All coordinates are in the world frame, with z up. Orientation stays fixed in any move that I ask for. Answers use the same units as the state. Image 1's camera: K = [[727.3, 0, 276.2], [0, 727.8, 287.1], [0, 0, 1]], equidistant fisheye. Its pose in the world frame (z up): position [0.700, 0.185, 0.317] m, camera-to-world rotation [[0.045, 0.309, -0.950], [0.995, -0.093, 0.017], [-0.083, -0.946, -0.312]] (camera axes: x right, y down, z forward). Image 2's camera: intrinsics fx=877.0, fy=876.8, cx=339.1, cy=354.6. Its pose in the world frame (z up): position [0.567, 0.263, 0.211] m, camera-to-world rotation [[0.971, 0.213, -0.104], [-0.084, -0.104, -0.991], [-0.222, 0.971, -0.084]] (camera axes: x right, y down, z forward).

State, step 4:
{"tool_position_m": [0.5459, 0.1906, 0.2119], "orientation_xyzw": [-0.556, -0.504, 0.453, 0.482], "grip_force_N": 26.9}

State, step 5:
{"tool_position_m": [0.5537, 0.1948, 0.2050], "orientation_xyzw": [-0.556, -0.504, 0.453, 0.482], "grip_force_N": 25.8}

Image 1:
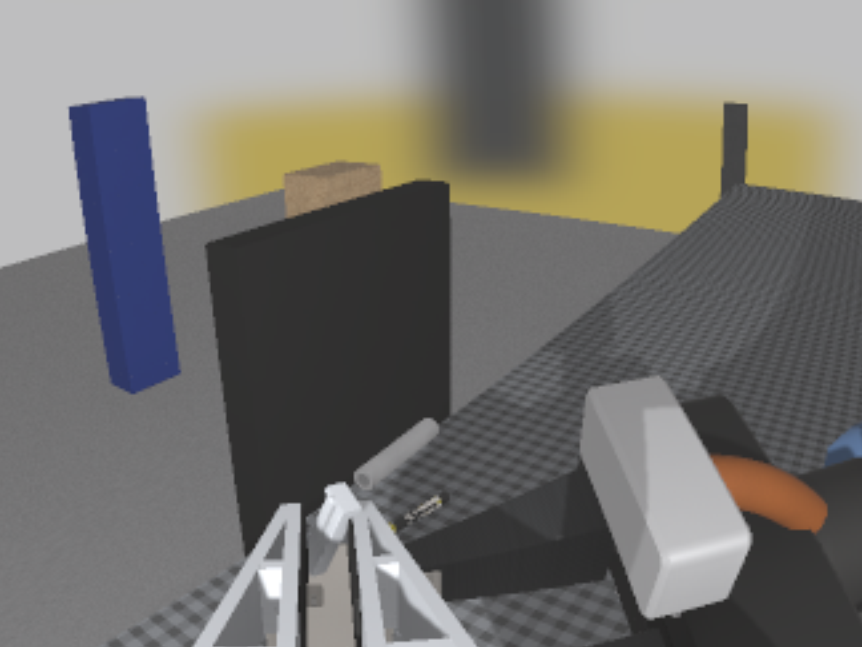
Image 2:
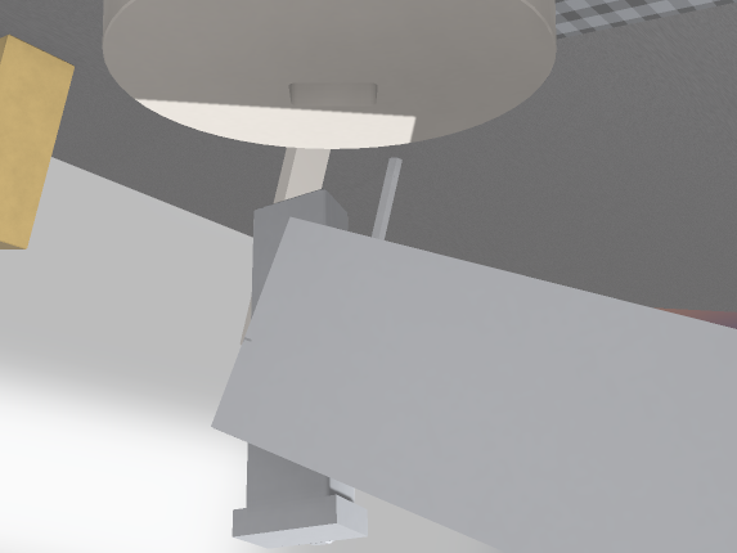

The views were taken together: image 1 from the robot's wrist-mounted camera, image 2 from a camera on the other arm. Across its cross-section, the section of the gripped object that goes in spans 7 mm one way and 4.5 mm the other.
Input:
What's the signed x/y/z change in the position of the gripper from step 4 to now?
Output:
[0.0078, 0.0042, -0.0069]
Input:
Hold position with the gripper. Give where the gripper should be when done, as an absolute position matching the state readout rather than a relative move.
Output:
[0.5537, 0.1948, 0.2050]
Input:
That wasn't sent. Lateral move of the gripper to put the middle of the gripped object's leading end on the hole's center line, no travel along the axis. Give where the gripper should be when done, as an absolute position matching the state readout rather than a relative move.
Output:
[0.5564, 0.1944, 0.2044]
